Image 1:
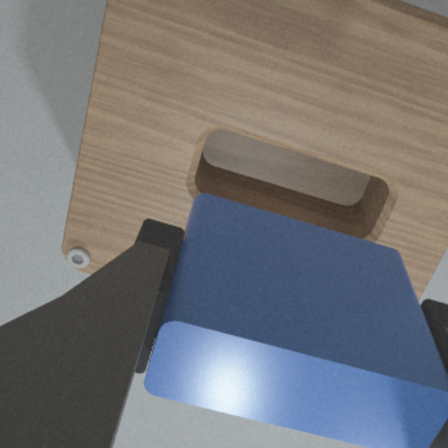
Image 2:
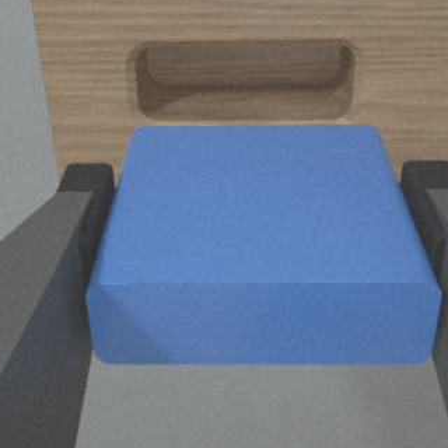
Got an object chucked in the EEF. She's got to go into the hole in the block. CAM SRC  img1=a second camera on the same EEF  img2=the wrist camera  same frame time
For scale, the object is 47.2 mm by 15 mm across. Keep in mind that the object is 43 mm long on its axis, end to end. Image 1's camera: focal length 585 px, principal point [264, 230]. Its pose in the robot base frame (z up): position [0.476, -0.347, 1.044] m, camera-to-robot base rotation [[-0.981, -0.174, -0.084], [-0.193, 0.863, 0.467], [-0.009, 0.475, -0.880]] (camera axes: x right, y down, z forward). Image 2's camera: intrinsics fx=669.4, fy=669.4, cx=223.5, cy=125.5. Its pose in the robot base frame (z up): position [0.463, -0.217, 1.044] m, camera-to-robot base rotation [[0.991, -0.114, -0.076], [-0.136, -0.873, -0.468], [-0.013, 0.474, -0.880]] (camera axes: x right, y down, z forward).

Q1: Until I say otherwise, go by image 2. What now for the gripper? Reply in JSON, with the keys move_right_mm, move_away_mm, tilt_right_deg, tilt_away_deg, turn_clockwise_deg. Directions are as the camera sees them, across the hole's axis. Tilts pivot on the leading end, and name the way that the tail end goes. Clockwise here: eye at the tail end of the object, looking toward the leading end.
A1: {"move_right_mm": -1.3, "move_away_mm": 0.0, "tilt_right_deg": 0, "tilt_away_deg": 0, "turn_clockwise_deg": 0}
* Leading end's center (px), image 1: [291, 250]
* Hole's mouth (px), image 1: [292, 190]
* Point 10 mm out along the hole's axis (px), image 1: [293, 206]
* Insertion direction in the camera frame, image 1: [0.01, -0.47, 0.88]
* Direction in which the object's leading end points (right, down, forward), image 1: [0.01, -0.48, 0.88]
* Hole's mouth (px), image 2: [244, 87]
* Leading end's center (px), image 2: [254, 159]
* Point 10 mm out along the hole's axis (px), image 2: [245, 106]
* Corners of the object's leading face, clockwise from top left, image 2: [129, 126], [380, 124], [373, 191], [135, 192]
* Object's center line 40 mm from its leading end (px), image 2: [261, 307]
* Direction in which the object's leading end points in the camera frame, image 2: [0.02, -0.47, 0.88]
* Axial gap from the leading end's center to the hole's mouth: 32.9 mm
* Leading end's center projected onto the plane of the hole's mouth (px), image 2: [250, 87]
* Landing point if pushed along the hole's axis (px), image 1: [287, 188]
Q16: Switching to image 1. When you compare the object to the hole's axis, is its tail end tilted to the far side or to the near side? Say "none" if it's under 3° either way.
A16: none
